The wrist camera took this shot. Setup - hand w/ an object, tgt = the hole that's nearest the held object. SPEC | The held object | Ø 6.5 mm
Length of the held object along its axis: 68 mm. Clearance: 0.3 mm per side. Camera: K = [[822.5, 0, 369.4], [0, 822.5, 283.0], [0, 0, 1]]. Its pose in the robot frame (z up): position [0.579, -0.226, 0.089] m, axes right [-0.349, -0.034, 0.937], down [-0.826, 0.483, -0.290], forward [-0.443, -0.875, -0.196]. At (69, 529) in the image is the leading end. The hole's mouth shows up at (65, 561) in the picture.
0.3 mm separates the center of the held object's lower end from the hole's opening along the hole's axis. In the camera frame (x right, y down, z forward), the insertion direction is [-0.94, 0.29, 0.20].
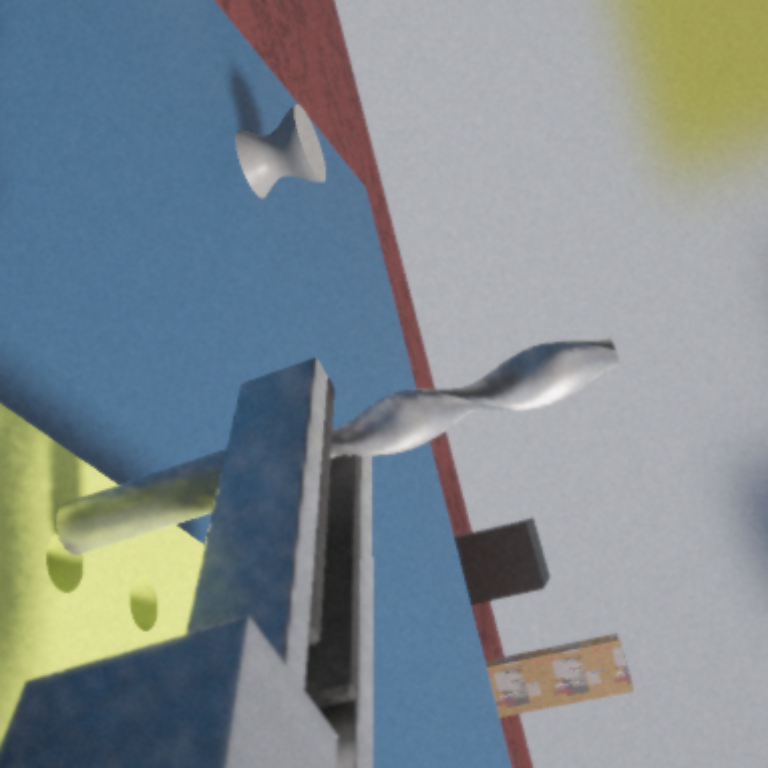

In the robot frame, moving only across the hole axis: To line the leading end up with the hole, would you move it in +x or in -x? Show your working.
Move down in the image ≈ 3.6 mm, along [-0.78, 0.63, 0.00]
Move away from the camera ≈ -1.4 mm, along [-0.63, -0.78, 0.00]
x: 3.6 × -0.78 + -1.4 × -0.63 = -1.9 mm
Answer: -x

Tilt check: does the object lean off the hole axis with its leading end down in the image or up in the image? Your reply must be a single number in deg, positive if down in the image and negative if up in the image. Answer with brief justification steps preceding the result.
Leading end at (69, 529)
50 mm back along its center line: (453, 403)
If it were straight, that would be at (460, 424)
The difference has a component of 21.8 px up in the image
At about 9.19 px/mm, that's 21.8 / 9.19 = 2.4 mm
Its tail end leans asin(2.4 / 50) = 3° that way, so its leading end points down in the image
Answer: 3

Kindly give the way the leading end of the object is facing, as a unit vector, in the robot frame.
[-0.04, 0.02, -1.00]

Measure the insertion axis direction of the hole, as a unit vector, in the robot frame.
[0.00, 0.00, -1.00]

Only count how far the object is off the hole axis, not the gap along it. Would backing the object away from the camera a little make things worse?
Yes

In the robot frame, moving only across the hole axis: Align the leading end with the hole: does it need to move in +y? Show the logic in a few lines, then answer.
Move down in the image ≈ 3.6 mm, along [-0.78, 0.63, 0.00]
Move away from the camera ≈ -1.4 mm, along [-0.63, -0.78, 0.00]
y: 3.6 × 0.63 + -1.4 × -0.78 = 3.4 mm
Answer: yes

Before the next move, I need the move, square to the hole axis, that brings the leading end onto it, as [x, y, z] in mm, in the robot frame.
[-1.9, 3.3, 0.0]

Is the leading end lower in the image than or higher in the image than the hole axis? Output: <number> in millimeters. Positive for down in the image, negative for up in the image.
-3.6

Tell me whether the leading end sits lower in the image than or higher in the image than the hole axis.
higher
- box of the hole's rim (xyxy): [46, 531, 83, 592]
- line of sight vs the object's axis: 55 deg
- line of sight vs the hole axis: 55 deg
